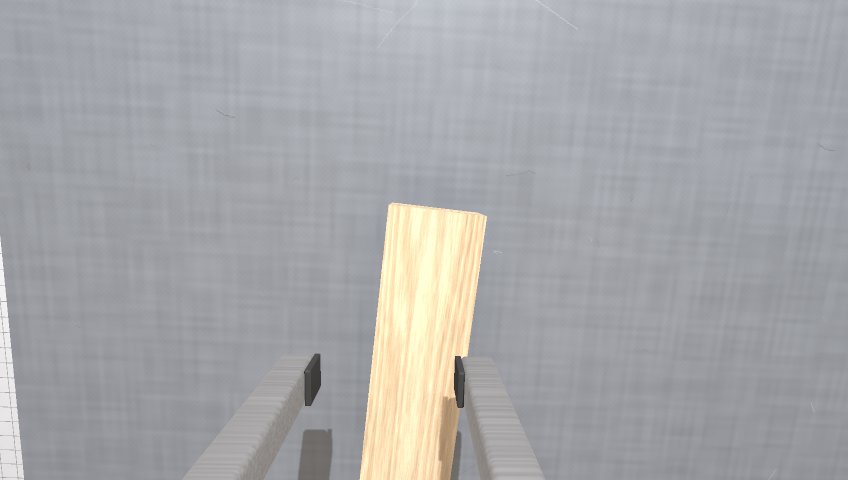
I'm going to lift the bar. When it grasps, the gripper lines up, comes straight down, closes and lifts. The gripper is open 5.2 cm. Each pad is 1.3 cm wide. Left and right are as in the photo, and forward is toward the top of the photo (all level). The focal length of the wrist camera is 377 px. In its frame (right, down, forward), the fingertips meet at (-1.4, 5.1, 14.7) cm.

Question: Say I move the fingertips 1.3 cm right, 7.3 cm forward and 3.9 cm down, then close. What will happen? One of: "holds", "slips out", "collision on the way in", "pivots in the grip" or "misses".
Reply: misses
